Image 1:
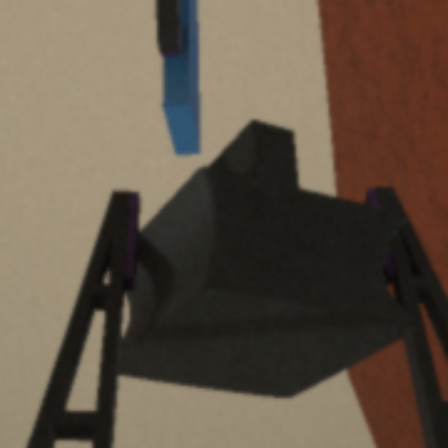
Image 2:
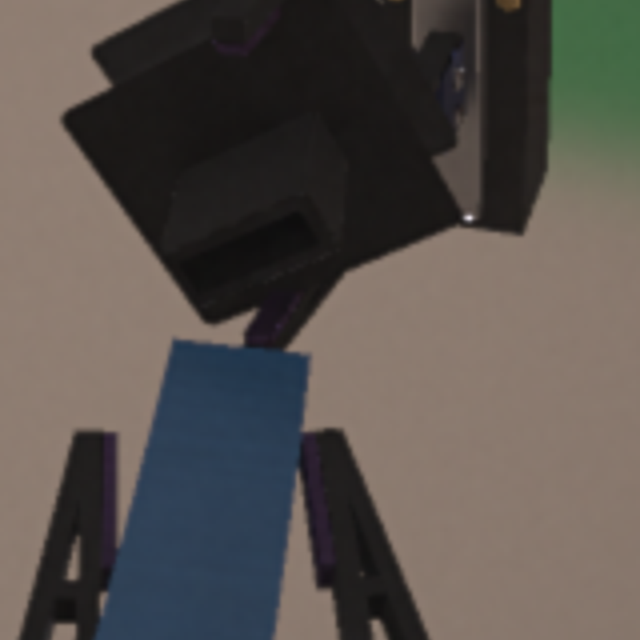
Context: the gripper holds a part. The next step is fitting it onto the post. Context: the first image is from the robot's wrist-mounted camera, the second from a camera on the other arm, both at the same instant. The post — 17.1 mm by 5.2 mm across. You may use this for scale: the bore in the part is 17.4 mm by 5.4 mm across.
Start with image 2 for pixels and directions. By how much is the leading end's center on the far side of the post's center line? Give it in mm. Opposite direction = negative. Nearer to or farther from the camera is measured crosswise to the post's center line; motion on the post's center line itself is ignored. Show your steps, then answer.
Image 2: leading end at (248, 253), post at (240, 362)
Image 1: leading end at (245, 153), post at (182, 131)
Let g be the gap along the axis, d the offset away from image 2's camera, and s the offset to the right in image 2
s ≈ -1.5 mm
In image 2 it looks 13.2 mm out along the axis: 0.64 g - 0.77 d - 0.01 s = 13.2
In image 1 it looks 4.2 mm out along the axis: 0.82 g + 0.13 d - 0.56 s = 4.2
Solving: g = 6.0 mm, d = -12.1 mm
Final answer: -12.1

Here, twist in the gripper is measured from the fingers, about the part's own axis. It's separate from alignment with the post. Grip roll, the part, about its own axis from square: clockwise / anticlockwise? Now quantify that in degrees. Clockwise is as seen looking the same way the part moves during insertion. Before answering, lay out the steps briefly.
Across its leading end, its midline runs from (174, 284) to (324, 221)
Square in the fingers, that would run from (162, 254) to (335, 253)
So it's rolled about 26° clockwise
Final answer: 26° clockwise

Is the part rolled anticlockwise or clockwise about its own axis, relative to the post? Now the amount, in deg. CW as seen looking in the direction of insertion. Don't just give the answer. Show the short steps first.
Across its leading end, its midline runs from (174, 284) to (324, 221)
Matched to the post, that would run from (161, 244) to (334, 263)
So it's rolled about 34° clockwise
Final answer: 34° clockwise
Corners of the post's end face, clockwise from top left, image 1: (162, 106), (189, 104), (200, 154), (175, 156)
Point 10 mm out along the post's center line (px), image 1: (182, 174)
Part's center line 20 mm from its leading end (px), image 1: (250, 245)
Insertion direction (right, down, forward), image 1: [0.03, -0.74, 0.67]
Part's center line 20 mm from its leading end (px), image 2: (263, 169)
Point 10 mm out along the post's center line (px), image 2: (249, 313)
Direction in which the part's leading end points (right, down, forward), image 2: [-0.23, 0.49, -0.84]
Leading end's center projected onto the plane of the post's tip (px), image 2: (242, 282)
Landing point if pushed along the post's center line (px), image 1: (244, 127)
